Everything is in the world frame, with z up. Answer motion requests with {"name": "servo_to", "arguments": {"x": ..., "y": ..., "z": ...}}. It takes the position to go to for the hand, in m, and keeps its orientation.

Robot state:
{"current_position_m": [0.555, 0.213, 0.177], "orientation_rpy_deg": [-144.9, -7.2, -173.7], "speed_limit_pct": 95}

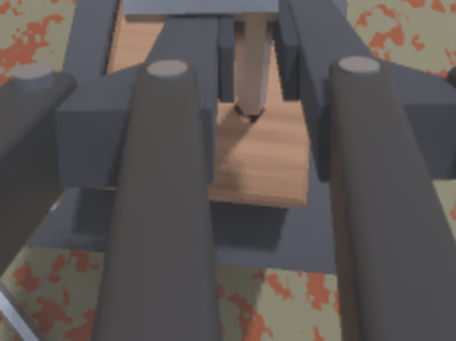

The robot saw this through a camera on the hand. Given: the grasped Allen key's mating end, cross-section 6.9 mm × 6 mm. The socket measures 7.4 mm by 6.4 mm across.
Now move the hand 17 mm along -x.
{"name": "servo_to", "arguments": {"x": 0.538, "y": 0.213, "z": 0.177}}
